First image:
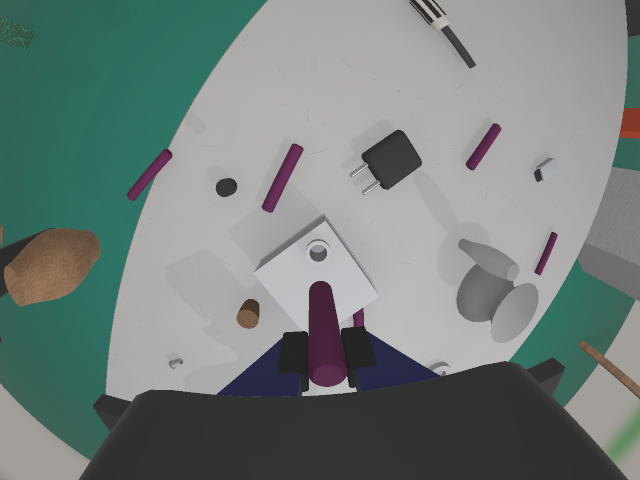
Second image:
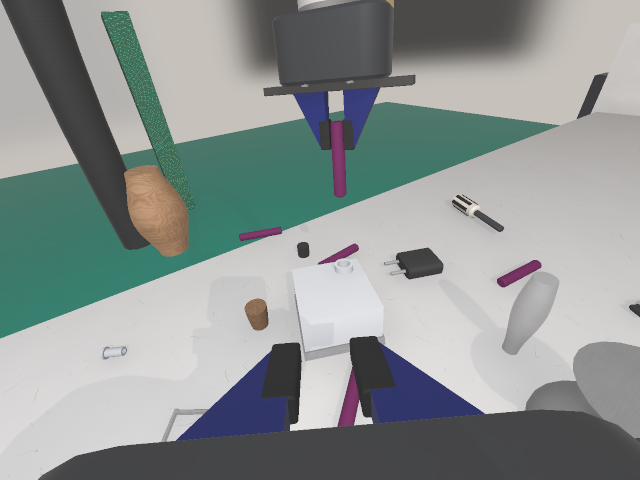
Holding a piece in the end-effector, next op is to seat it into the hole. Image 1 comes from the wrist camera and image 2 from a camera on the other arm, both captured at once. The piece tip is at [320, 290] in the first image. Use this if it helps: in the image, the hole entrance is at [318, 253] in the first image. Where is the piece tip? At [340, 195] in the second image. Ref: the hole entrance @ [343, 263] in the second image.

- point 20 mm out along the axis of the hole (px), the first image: [319, 260]
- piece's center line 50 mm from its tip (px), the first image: [325, 348]
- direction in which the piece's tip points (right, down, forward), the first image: [-0.03, -0.21, 0.98]
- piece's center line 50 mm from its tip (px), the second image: [337, 139]
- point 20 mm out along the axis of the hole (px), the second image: [342, 247]
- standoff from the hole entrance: 75.3 mm
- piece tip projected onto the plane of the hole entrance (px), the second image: [343, 263]
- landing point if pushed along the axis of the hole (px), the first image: [317, 252]
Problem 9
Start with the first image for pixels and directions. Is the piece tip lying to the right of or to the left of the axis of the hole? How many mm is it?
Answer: left, 0.5 mm
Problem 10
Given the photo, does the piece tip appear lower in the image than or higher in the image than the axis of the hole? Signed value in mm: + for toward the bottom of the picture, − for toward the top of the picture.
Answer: -0.7
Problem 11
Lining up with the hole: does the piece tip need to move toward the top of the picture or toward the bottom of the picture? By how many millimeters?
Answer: down, 0.7 mm
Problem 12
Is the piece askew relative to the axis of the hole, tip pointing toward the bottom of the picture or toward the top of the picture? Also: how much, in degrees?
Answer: 0.0°
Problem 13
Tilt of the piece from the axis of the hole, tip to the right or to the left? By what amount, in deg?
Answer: left, 0.2°
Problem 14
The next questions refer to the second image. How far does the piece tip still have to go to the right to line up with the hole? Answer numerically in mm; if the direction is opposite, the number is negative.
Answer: 0.2
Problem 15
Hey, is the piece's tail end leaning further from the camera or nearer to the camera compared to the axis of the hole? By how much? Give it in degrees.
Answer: nearer, 0.1°
